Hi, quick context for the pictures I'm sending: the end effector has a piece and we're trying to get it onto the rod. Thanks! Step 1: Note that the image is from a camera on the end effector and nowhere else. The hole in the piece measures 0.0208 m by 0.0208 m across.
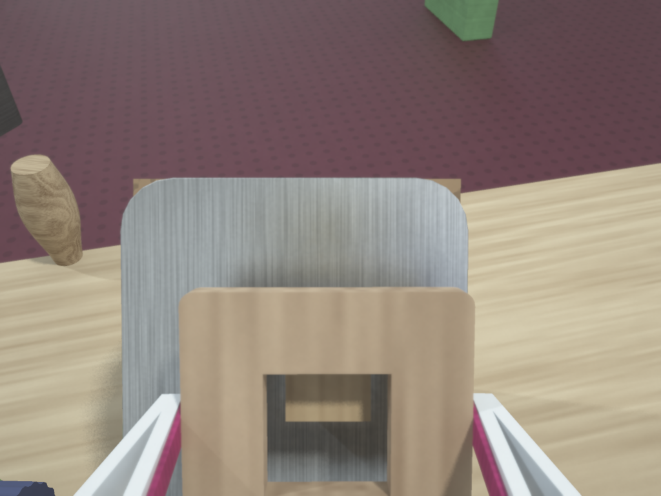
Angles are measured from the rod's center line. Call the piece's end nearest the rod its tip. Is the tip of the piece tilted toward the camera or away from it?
toward
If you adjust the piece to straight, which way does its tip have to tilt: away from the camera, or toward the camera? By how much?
Away from the camera, 3.2 degrees
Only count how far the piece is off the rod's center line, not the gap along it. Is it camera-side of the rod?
No.
